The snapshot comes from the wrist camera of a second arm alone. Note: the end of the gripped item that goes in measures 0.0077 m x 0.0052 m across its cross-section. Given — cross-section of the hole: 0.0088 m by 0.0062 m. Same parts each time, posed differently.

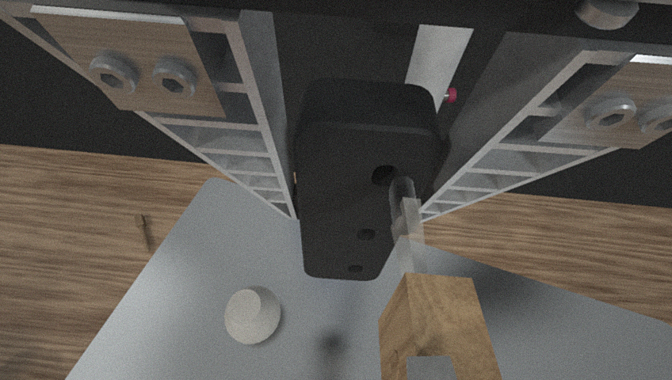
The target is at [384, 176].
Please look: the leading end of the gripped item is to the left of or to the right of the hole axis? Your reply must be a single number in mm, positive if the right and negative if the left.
3.7

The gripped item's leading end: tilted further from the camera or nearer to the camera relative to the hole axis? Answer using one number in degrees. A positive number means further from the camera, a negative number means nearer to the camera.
8

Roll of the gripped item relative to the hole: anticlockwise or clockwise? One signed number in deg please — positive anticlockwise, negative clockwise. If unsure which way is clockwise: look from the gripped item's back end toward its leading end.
-2

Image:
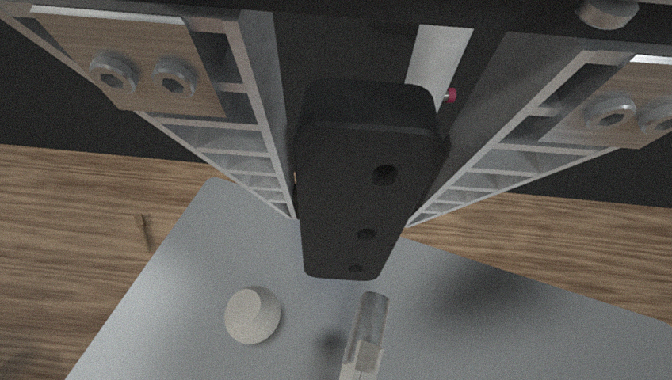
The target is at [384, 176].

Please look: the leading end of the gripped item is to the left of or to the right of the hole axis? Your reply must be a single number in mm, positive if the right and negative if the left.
-3.3

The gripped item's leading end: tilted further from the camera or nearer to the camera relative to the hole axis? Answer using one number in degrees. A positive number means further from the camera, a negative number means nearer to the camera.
4

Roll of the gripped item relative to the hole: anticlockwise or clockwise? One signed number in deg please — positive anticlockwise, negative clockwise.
-9

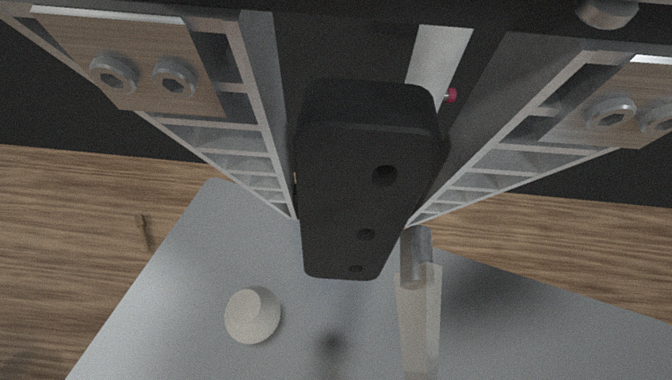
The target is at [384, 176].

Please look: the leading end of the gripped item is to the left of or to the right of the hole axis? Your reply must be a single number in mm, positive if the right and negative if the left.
5.9

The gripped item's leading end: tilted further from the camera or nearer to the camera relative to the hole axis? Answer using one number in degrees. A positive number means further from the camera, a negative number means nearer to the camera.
-2

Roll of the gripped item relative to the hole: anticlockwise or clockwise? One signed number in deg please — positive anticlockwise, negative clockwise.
-22

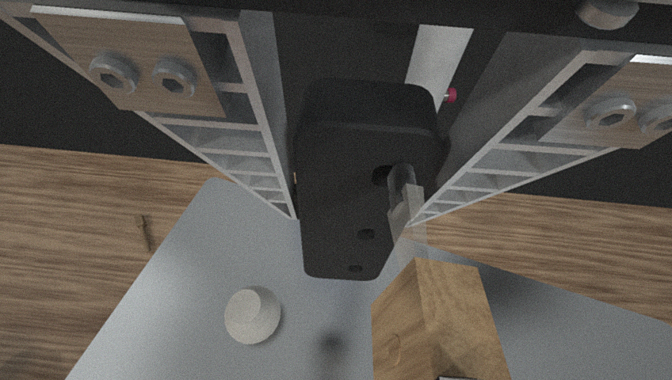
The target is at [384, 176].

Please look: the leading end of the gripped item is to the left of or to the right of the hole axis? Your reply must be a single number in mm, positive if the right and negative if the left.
3.8

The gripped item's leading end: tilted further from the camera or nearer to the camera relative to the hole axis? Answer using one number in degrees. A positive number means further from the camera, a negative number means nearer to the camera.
7

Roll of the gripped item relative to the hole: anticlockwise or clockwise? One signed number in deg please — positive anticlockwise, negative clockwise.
-10

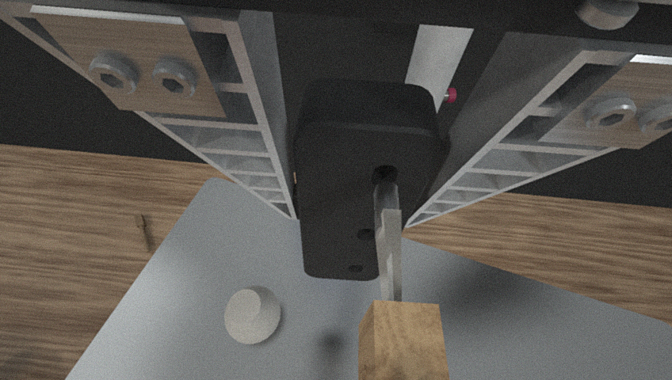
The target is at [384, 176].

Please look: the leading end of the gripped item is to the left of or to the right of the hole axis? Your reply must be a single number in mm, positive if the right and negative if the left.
0.0

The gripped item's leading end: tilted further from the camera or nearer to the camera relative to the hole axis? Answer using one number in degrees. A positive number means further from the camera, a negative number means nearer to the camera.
0

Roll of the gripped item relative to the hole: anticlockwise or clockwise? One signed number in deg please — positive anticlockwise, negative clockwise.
0

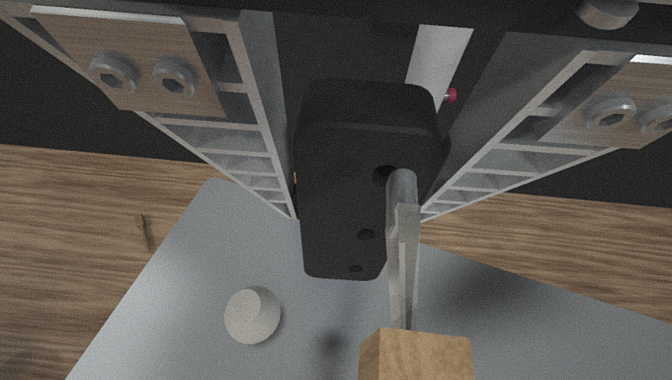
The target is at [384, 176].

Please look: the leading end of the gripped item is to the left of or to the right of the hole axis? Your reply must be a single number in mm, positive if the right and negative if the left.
3.5

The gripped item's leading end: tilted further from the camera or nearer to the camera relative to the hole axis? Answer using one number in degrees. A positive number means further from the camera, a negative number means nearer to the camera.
-1

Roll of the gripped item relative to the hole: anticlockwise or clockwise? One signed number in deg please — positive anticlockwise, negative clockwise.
0

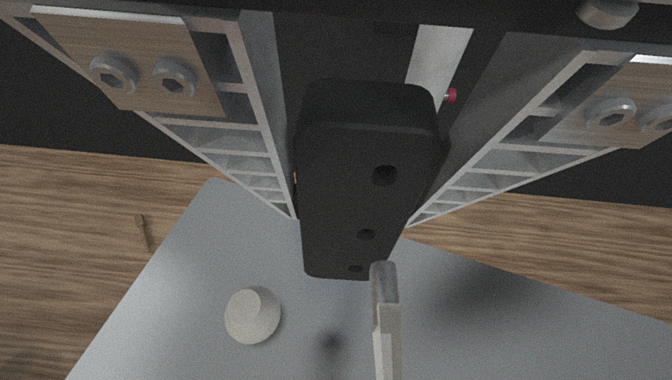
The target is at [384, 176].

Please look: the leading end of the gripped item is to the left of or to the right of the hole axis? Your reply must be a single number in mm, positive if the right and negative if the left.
-1.5

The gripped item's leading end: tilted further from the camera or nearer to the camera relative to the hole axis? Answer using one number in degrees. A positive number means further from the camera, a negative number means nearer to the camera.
2

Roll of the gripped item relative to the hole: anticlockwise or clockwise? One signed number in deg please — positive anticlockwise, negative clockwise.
2

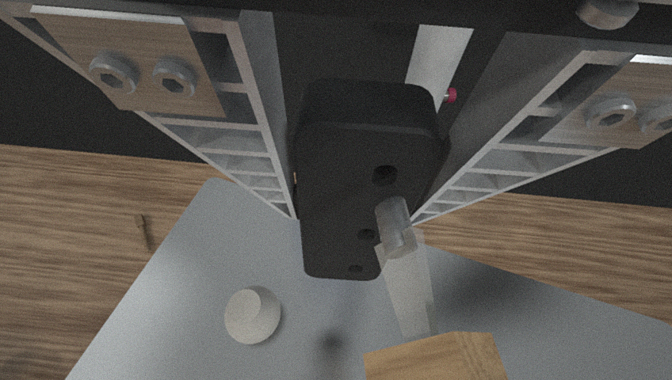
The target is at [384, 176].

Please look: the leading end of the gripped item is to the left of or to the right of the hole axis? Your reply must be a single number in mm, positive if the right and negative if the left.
0.8

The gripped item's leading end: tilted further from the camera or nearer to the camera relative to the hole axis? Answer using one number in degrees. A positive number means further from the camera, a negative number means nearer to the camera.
-2

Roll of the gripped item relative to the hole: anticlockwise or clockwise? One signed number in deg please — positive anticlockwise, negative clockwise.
-33
